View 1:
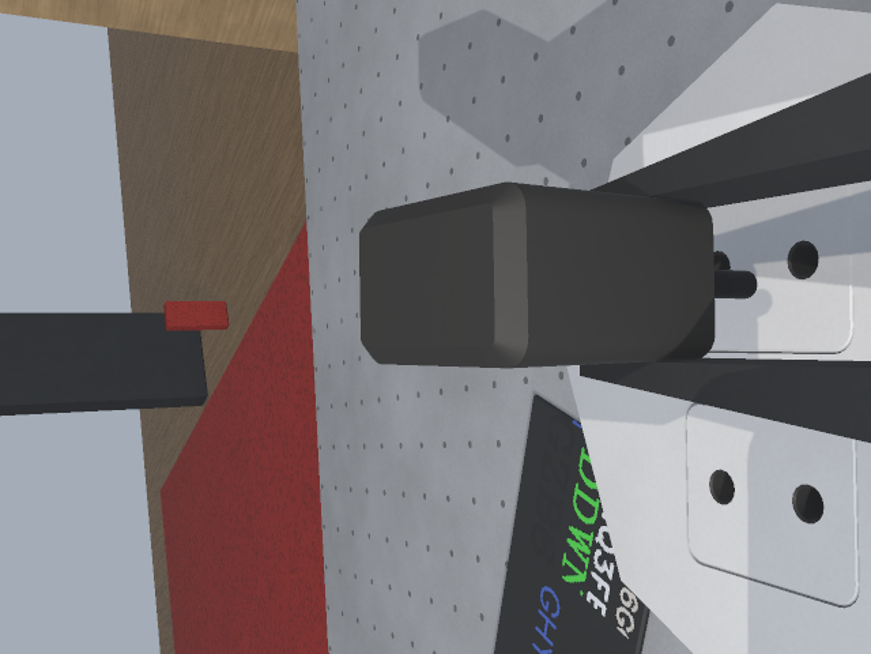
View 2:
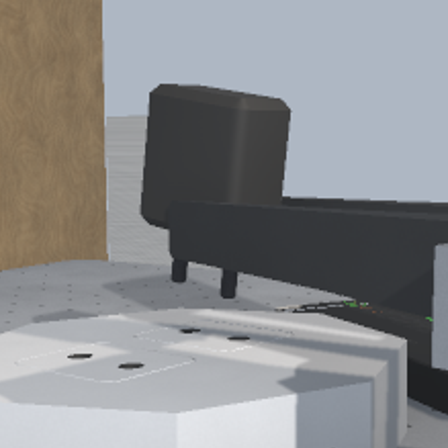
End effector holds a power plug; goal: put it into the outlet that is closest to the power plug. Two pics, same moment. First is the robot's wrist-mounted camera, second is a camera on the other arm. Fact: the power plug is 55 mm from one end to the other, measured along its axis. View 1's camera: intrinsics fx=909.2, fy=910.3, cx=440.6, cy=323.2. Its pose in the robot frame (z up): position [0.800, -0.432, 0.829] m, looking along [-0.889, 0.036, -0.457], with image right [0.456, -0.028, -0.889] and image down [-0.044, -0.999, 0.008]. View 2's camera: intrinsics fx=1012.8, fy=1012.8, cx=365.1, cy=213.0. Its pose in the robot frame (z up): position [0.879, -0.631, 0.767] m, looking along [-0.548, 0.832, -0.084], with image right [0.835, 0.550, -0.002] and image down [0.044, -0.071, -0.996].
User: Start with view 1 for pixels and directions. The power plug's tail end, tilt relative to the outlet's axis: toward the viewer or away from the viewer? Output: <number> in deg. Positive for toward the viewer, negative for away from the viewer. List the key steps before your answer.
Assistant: Leading end at [697, 287]
50 mm back along its center line: [453, 282]
If it were straight, that would be at [425, 284]
The difference has a component of 24.5 px toward the viewer
At about 3.34 px/mm, that's 24.5 / 3.34 = 7.3 mm
Its tail end leans asin(7.3 / 50) = 8° that way, so its leading end points away from the viewer
Answer: 8
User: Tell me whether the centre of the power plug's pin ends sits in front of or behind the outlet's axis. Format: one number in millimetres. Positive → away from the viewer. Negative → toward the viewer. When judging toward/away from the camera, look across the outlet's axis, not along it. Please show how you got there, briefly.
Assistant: View 1: leading end at [697, 287], outlet at [757, 264]
View 2: leading end at [202, 289], outlet at [213, 334]
Let g be the gap along the axis, d the offset away from view 1's camera, and s the offset downward in view 1
s ≈ 4.1 mm
In view 1 it looks 9.1 mm out along the axis: 0.69 g + 0.72 d - 0.01 s = 9.1
In view 2 it looks 12.7 mm out along the axis: 0.98 g + 0.15 d - 0.13 s = 12.7
Solving: g = 13.5 mm, d = -0.3 mm
Answer: -0.3
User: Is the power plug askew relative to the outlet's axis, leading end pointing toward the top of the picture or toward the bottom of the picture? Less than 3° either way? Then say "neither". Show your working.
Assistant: Leading end at [697, 287]
50 mm back along its center line: [453, 282]
If it were straight, that would be at [425, 284]
The difference has a component of 3.4 px toward the top of the picture
At about 7.36 px/mm, that's 3.4 / 7.36 = 0.5 mm
Its tail end leans asin(0.5 / 50) = 1° that way, so its leading end points toward the bottom of the picture
Answer: neither
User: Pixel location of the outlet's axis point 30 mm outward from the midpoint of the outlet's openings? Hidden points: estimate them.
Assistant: [617, 260]
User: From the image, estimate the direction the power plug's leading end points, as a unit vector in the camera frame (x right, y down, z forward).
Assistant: [0.81, -0.01, 0.58]
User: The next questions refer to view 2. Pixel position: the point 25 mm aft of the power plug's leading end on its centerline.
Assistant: [210, 201]
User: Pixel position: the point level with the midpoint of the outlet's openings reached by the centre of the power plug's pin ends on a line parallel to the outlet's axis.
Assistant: [203, 337]
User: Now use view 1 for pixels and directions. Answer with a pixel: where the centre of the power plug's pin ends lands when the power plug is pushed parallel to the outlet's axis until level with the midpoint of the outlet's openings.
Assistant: [758, 288]
